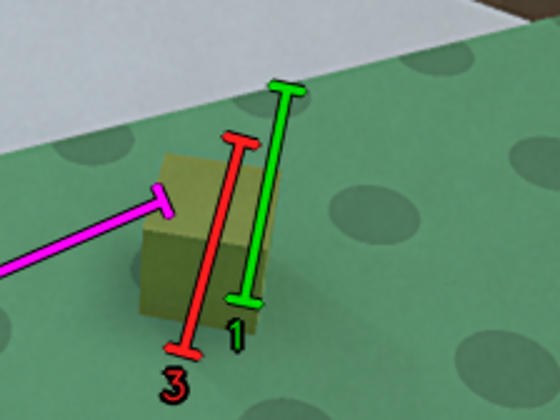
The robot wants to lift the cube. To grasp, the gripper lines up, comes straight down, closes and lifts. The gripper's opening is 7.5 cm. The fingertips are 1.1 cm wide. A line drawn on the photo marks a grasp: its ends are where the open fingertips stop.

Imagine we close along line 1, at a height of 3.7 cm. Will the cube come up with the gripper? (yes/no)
no
